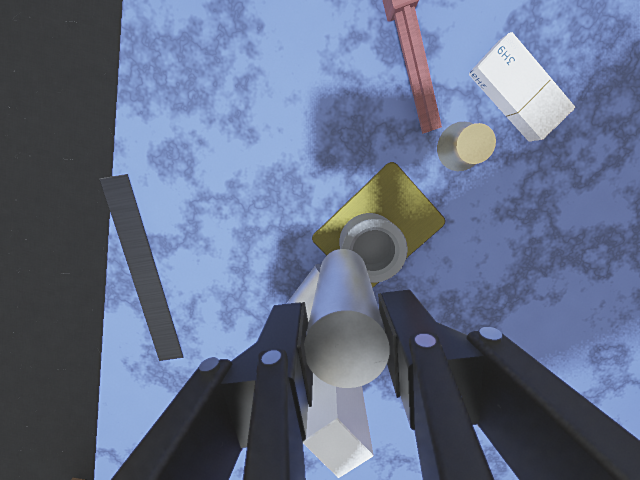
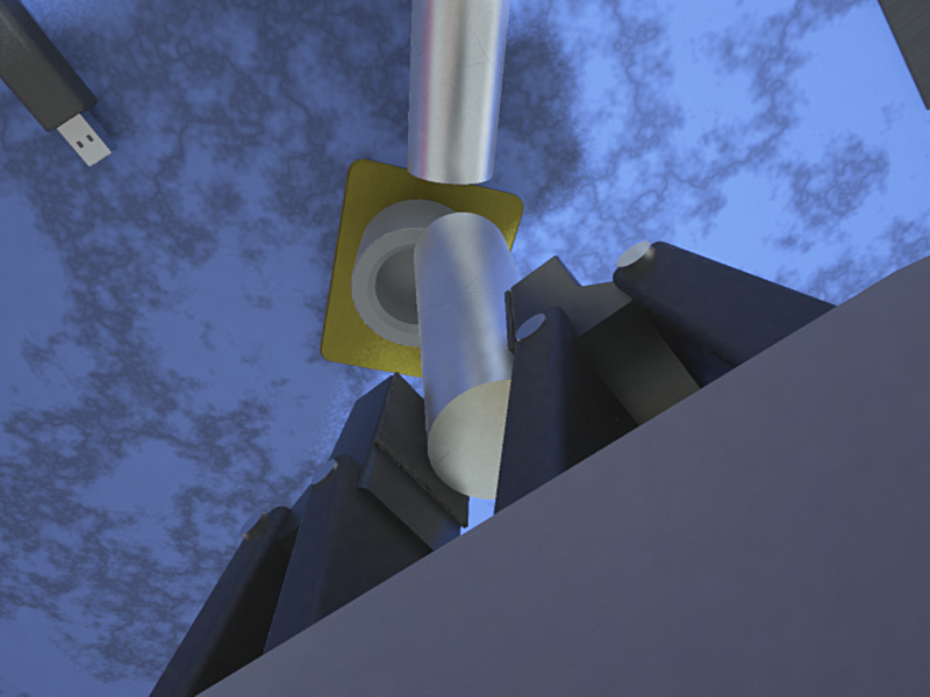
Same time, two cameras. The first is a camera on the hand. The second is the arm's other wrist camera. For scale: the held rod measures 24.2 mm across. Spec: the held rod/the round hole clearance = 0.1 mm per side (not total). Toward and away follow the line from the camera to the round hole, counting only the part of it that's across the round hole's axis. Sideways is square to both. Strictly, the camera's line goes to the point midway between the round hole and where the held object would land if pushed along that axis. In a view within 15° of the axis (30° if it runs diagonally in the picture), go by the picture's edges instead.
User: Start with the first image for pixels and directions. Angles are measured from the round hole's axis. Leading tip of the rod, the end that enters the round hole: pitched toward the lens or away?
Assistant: Away

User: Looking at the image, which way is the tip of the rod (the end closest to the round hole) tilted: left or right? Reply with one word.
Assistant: right

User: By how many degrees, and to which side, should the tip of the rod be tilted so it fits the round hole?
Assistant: 2° to the left

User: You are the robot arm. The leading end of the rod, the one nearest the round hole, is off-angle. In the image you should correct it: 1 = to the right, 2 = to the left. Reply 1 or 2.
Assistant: 2

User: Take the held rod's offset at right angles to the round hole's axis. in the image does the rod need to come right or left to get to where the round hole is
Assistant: right

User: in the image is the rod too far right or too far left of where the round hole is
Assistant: too far left

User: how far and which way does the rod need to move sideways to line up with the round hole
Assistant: 19.7 mm right
